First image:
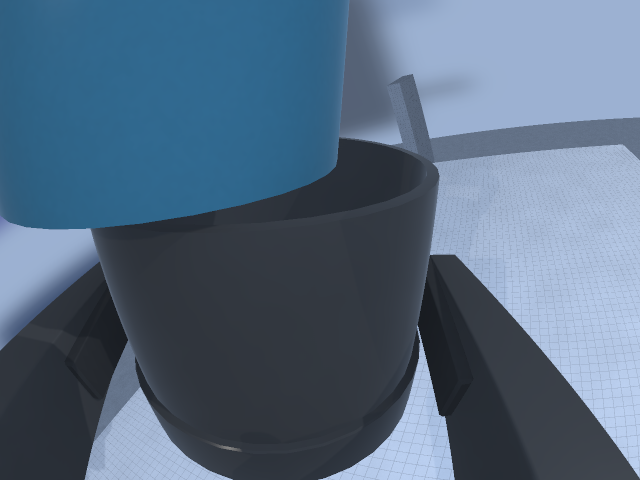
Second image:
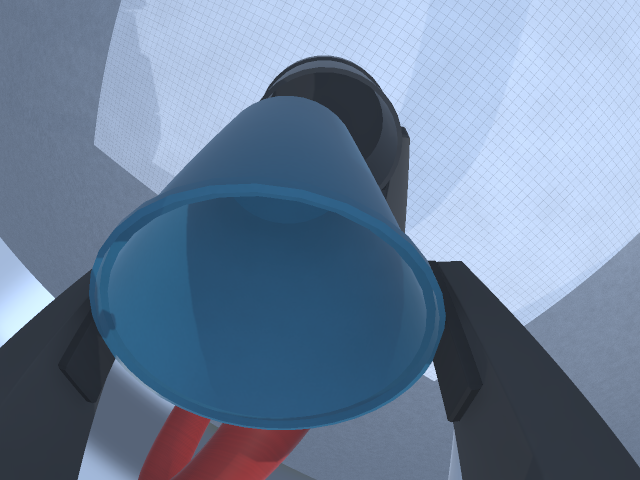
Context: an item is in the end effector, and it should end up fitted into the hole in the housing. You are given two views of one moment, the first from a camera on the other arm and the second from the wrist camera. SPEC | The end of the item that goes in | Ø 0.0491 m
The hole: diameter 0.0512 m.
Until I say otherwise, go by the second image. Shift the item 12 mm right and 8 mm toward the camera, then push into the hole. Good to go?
No. Tilt the item's rear end 2.0 deg left, pivoting on its leading end. Then make that move, and slide it straight in.
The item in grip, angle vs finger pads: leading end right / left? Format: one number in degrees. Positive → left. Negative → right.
2.0
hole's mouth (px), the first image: (260, 160)
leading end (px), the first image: (165, 160)
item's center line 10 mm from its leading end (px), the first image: (160, 90)
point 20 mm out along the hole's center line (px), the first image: (254, 34)
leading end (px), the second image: (286, 164)
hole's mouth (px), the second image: (324, 145)
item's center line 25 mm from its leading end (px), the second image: (281, 196)
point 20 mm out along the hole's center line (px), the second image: (325, 165)
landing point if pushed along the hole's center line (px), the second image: (287, 162)
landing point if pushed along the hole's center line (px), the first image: (167, 177)
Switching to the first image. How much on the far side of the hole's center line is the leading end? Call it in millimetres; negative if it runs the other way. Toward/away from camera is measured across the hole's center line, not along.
-3
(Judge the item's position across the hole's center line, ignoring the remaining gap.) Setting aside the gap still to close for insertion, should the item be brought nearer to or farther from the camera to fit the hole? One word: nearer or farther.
farther
